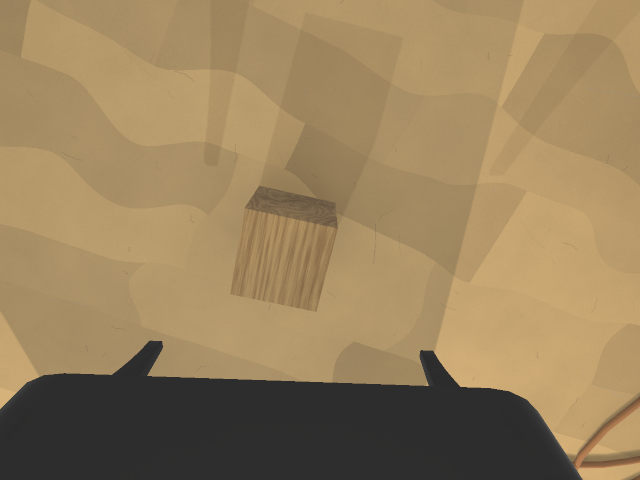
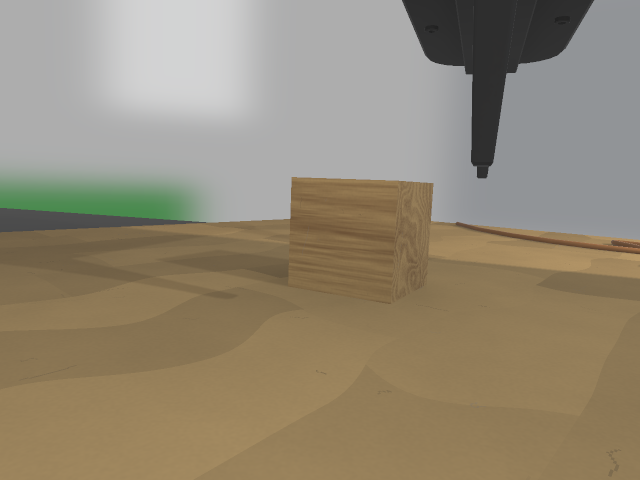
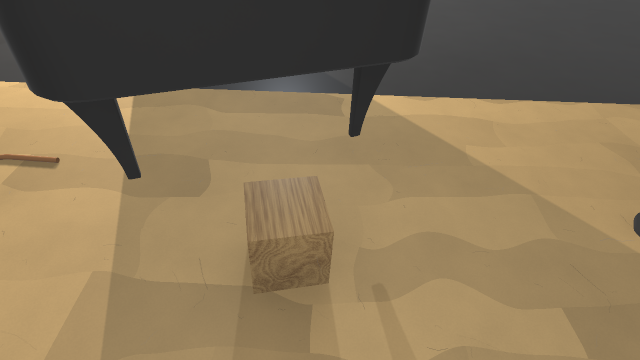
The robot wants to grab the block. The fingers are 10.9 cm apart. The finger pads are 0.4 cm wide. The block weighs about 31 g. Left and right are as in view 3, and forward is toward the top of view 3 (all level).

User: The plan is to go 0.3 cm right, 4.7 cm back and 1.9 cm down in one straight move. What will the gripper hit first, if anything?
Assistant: Nothing
